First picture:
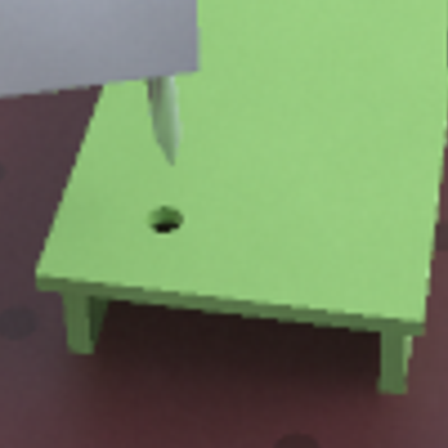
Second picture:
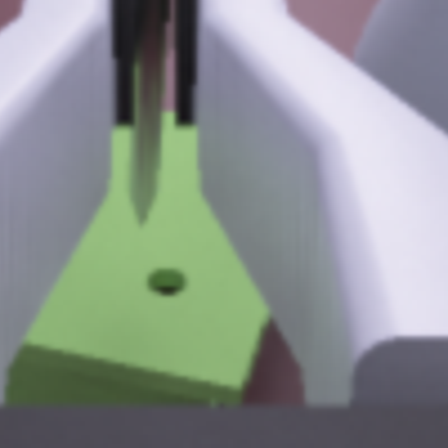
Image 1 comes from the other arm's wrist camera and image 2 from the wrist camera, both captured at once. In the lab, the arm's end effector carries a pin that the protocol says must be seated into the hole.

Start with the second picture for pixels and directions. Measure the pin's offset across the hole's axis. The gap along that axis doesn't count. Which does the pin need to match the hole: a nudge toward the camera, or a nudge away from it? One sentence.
It needs a nudge toward the camera.

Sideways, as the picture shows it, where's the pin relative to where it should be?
Too far left

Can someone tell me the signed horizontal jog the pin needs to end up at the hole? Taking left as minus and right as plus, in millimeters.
+2.8 mm

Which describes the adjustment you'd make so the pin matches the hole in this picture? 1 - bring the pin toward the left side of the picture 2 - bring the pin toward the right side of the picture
2

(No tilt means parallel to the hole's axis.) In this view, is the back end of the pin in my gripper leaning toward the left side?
No

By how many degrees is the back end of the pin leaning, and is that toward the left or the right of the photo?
3°, toward the right.

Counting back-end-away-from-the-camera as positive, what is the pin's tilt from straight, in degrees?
-3 degrees

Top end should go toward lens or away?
away
